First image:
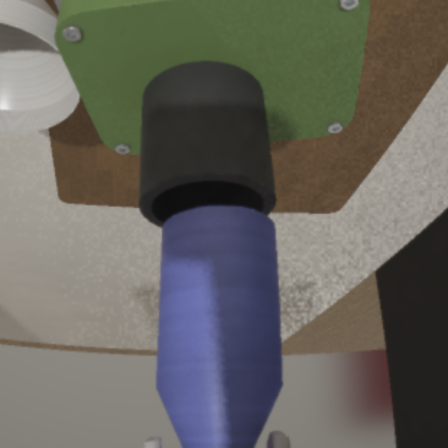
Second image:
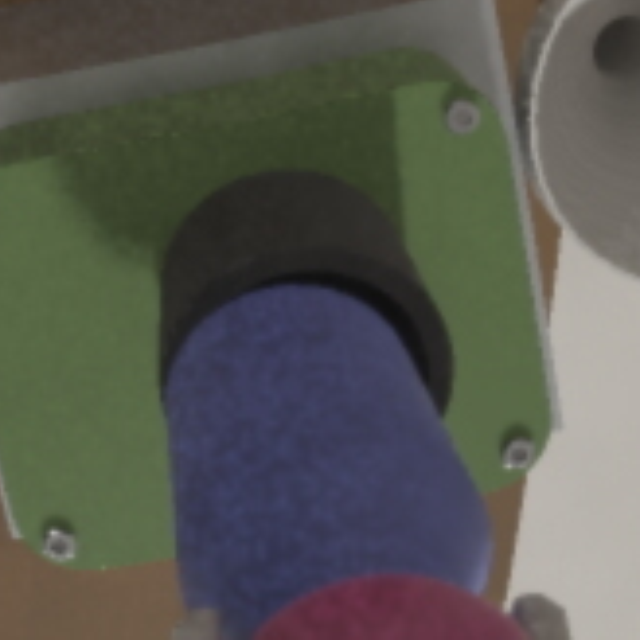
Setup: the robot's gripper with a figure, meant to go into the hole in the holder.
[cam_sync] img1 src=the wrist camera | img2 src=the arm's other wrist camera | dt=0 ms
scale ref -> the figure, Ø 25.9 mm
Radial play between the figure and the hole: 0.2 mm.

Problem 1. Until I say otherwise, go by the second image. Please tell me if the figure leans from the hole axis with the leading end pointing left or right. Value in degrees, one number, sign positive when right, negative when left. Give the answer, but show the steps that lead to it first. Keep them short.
Leading end at (290, 398)
30 mm back along its center line: (327, 528)
If it were straight, that would be at (318, 534)
The difference has a component of 9.6 px right
At about 11.78 px/mm, that's 9.6 / 11.78 = 0.8 mm
Its rear end leans asin(0.8 / 30) = 2° that way, so its leading end points left
=> -2
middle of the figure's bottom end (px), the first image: (218, 228)
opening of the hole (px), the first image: (207, 208)
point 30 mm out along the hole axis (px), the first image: (211, 334)
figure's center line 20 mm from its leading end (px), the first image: (219, 313)
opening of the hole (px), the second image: (308, 382)
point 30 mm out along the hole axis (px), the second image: (340, 510)
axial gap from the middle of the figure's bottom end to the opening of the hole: 5.1 mm
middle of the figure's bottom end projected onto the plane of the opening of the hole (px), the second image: (286, 379)
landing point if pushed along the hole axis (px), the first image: (217, 209)
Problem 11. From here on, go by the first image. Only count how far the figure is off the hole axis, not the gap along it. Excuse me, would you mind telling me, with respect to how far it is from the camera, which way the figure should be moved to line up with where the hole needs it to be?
Nearer the camera
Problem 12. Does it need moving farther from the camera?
No.
